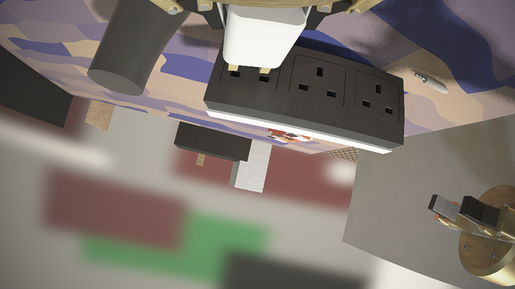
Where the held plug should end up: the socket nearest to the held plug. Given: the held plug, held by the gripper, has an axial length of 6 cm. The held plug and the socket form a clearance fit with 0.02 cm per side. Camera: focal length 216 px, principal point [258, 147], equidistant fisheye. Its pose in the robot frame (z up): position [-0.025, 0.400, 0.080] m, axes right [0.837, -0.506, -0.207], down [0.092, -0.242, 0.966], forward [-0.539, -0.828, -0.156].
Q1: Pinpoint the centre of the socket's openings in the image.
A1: [252, 65]

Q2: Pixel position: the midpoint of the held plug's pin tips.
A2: [248, 58]

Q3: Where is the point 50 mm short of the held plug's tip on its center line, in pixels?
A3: [264, 12]

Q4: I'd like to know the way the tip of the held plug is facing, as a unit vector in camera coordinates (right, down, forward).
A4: [-0.20, 0.13, 0.97]

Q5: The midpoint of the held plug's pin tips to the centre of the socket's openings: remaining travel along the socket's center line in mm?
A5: 10.8 mm

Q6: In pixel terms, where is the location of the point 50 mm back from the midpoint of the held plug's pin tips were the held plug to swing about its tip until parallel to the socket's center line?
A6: [244, 9]

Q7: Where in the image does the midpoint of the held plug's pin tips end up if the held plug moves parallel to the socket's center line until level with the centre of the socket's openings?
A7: [249, 65]

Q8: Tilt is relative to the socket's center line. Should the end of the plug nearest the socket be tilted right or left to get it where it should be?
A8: right

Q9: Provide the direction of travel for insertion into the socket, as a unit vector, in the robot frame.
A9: [-0.52, -0.86, 0.00]

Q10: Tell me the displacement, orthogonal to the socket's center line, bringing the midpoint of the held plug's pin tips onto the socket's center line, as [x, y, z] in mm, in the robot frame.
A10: [2.0, -1.2, -0.8]

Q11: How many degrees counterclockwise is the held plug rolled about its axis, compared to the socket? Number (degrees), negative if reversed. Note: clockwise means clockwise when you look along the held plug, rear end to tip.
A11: 12

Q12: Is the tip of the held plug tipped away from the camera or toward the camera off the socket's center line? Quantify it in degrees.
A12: Away, 3°

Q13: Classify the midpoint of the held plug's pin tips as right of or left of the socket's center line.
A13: Left

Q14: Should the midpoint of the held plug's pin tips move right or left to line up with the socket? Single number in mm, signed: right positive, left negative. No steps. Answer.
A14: 2.4

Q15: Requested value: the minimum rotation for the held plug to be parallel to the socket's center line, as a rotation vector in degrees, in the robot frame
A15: [1, 0, 12]
